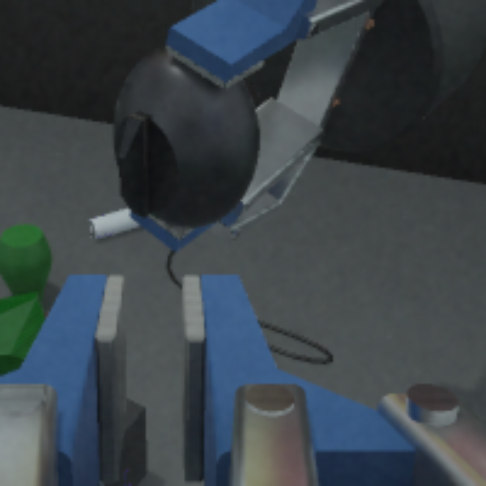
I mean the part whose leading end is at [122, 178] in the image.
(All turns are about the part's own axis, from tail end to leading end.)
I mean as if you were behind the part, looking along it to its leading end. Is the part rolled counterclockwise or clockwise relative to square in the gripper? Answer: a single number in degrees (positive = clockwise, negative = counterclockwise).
14.9
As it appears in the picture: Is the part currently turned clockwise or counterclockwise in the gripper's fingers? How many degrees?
14.9 degrees counterclockwise
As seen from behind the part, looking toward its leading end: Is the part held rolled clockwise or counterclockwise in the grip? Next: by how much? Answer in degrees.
14.9 degrees clockwise
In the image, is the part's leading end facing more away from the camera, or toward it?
toward
